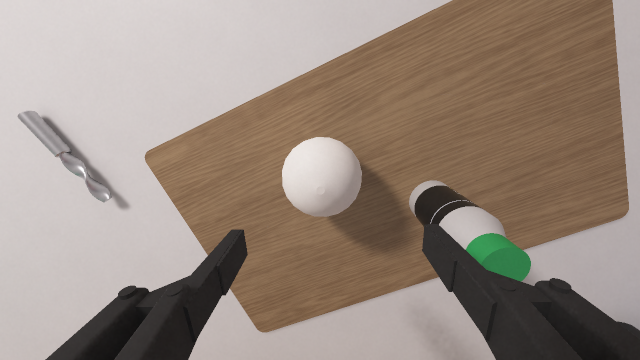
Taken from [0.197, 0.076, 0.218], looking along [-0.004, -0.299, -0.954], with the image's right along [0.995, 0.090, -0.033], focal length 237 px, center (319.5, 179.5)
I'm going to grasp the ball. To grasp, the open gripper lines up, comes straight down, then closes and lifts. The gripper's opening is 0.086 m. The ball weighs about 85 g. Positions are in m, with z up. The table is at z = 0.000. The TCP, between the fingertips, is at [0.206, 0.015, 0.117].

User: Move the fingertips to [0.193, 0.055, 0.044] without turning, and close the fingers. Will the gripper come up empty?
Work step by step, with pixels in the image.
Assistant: Open fingertips: [261, 138] and [378, 132]
Their height above the table: 0.044 m
Way in: clear.
The fingers overlap it by 0.004 m from their tips.
They meet a corner or a slope.
That's too steep for friction to hold.
Answer: Yes.
